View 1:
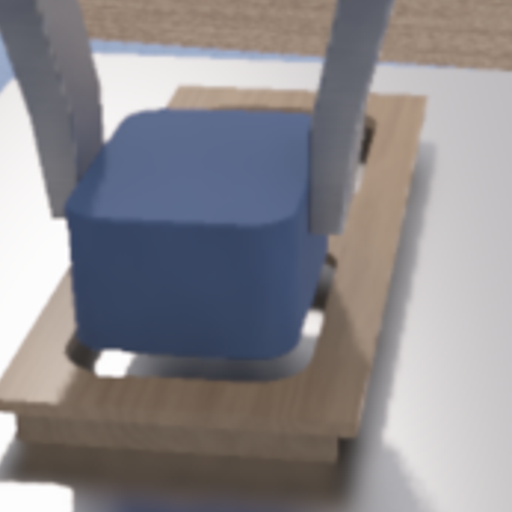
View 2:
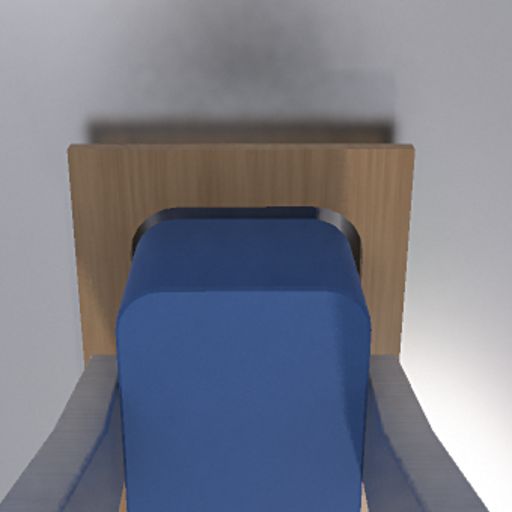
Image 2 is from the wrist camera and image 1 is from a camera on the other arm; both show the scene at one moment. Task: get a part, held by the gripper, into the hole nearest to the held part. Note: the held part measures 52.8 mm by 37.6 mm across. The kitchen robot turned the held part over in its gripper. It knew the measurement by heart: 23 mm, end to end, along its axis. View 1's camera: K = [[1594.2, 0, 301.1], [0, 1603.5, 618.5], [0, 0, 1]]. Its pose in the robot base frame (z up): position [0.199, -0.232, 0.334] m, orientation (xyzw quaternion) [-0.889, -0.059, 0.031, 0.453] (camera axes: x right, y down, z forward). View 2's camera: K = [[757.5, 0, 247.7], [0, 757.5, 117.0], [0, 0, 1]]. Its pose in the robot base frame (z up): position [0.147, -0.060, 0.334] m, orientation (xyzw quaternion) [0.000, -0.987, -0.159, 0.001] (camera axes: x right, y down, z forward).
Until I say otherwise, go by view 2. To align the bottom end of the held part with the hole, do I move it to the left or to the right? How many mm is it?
0.6 mm right
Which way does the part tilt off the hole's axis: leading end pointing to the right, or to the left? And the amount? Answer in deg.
0.3° left
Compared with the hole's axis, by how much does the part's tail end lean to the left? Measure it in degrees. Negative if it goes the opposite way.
-0.3
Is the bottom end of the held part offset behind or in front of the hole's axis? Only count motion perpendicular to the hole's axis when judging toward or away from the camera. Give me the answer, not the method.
In front
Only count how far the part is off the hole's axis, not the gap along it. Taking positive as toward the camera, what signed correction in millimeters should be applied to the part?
-1.6 mm
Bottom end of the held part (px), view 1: [208, 289]
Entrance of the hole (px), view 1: [207, 303]
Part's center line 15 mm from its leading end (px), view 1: [205, 207]
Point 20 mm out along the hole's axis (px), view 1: [203, 194]
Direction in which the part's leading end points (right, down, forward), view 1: [0.01, 0.81, 0.59]
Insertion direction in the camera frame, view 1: [0.00, 0.81, 0.59]
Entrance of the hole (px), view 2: [246, 345]
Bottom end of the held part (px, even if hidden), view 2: [243, 348]
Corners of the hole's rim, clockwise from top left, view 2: [127, 206], [365, 206], [351, 467], [141, 467]
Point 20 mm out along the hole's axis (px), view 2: [246, 418]
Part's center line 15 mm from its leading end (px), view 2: [243, 403]
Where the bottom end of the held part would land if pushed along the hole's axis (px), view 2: [243, 337]
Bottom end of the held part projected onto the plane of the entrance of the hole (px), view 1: [209, 307]
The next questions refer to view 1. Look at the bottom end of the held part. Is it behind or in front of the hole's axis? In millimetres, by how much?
1.7 mm in front
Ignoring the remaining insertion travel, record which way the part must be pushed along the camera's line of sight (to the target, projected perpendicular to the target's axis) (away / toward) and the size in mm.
Away, 1.7 mm
